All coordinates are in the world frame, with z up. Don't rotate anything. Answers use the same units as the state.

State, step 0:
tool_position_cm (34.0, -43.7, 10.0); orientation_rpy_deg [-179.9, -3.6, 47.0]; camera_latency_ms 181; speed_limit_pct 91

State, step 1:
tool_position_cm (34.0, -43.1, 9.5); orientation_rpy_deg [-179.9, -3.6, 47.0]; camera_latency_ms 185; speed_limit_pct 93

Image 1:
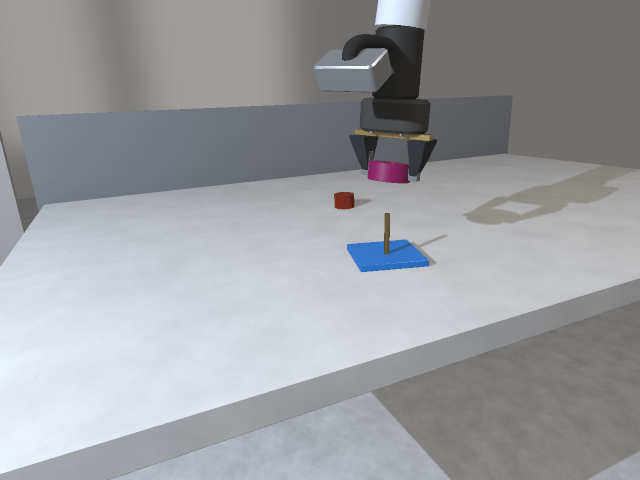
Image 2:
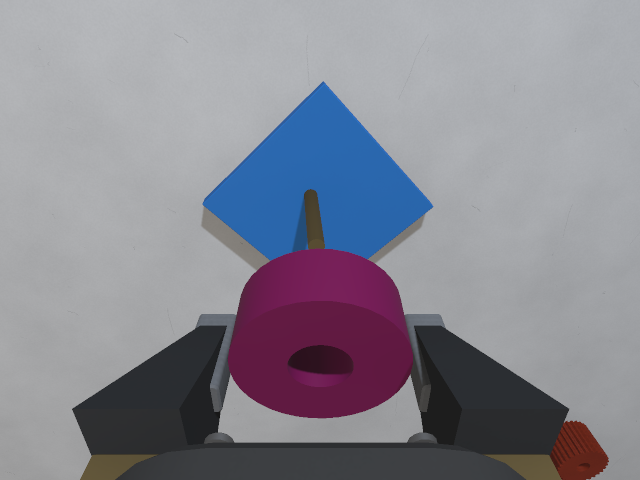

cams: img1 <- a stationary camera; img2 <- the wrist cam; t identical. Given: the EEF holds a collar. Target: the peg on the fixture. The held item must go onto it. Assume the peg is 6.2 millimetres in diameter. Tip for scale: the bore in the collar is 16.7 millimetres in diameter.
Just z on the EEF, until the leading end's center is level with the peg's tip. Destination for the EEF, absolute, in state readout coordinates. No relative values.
(34.0, -43.1, 5.8)
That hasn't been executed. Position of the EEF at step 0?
(34.0, -43.7, 10.0)
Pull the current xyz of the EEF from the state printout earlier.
(34.0, -43.1, 9.5)
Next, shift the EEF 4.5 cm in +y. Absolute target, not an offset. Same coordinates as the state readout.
(34.0, -38.6, 9.5)
